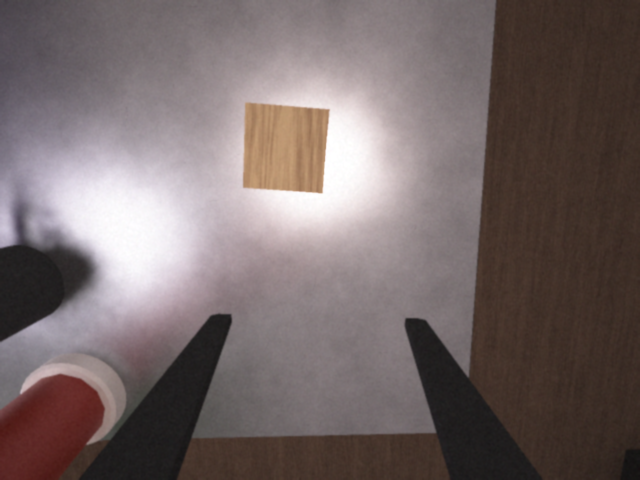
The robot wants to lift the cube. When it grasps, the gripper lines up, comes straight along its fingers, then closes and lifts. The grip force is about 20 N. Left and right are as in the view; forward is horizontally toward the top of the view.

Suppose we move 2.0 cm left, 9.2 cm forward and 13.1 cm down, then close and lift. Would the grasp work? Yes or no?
Yes

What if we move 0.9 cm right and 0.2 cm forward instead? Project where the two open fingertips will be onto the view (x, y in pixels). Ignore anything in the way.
(255, 311) and (429, 315)

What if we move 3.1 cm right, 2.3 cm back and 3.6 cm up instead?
(309, 443) and (533, 448)

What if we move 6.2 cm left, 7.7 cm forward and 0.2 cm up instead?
(32, 105) and (232, 110)

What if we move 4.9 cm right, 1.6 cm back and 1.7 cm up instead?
(362, 380) and (554, 384)

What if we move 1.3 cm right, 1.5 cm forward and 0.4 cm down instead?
(264, 276) and (437, 280)

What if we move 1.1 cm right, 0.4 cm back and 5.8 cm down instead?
(278, 278) and (398, 281)

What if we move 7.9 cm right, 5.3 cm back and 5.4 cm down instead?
(399, 362) and (515, 365)

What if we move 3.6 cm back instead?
(236, 399) and (400, 403)
